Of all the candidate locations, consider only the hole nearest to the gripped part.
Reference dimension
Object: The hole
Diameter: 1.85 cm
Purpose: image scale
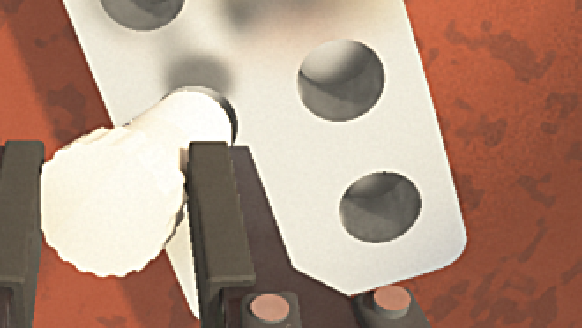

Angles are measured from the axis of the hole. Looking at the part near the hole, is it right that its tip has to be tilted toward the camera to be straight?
Yes

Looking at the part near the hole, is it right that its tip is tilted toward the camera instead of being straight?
No

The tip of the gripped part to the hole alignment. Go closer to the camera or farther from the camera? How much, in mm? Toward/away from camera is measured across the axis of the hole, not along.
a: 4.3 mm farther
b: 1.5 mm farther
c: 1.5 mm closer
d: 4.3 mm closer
a

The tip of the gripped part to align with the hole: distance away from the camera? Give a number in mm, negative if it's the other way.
4.3
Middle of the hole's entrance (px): x=194, y=126
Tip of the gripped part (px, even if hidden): x=190, y=132
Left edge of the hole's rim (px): x=151, y=118
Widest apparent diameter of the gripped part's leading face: 77 px
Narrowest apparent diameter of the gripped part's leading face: 71 px
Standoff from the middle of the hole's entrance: 12.2 mm
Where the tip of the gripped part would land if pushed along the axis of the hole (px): x=195, y=107
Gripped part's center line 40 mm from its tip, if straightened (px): x=167, y=240
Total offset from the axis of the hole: 4.4 mm
